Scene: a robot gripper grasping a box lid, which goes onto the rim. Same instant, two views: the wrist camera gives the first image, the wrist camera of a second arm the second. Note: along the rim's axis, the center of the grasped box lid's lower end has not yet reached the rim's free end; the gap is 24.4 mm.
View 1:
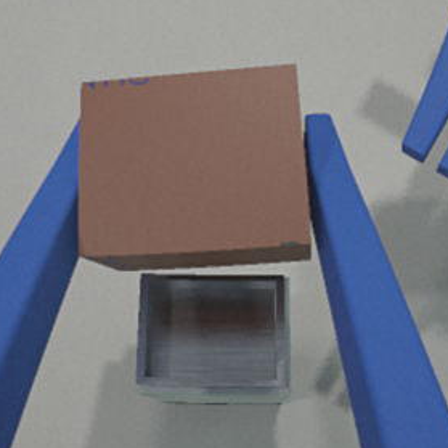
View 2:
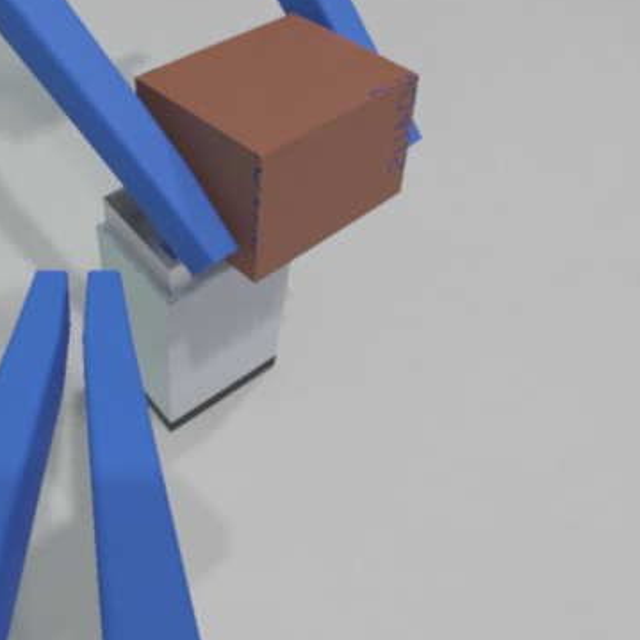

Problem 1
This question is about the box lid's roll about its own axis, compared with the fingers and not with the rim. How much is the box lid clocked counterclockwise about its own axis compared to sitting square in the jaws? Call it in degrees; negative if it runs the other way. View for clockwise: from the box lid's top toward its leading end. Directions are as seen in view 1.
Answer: +3
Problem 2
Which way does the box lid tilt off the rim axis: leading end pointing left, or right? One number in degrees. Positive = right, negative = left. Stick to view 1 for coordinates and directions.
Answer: +5
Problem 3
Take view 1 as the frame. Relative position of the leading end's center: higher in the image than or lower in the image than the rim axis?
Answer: higher
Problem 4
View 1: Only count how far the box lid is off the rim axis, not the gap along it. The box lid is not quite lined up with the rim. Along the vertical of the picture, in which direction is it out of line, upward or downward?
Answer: Upward
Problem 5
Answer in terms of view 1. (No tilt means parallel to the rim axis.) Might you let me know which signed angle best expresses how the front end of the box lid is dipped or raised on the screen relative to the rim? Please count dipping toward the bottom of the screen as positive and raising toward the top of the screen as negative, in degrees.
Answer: -8°
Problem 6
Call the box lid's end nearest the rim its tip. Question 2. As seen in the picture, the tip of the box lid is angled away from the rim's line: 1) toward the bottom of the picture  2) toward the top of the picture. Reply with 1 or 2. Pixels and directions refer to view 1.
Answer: 2
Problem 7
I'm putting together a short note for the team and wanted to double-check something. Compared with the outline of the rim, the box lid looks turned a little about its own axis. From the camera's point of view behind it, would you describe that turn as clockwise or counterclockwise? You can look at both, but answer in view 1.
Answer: Counterclockwise
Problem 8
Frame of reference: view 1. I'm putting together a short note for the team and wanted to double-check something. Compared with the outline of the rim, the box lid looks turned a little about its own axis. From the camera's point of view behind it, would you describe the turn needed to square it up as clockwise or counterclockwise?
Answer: Clockwise
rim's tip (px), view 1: [211, 329]
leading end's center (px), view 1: [210, 191]
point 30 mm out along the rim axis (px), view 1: [202, 307]
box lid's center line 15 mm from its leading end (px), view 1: [199, 175]
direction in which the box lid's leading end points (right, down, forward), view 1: [0.08, 0.34, 0.94]
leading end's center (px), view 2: [273, 195]
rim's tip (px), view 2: [195, 198]
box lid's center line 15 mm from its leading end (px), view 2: [276, 132]
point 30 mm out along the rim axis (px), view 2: [196, 102]
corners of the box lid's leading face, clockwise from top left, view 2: [142, 197], [286, 124], [400, 193], [254, 285]
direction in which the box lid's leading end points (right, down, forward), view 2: [0.05, 0.75, 0.66]
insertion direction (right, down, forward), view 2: [0.04, 0.64, 0.77]
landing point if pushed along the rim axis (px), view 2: [264, 271]
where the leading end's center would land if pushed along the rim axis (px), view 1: [216, 225]
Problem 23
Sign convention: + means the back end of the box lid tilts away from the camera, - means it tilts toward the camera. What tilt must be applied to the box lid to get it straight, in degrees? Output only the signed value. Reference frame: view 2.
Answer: -9
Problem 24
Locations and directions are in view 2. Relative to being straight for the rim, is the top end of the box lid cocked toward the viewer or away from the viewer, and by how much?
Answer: Away from the viewer, 9°
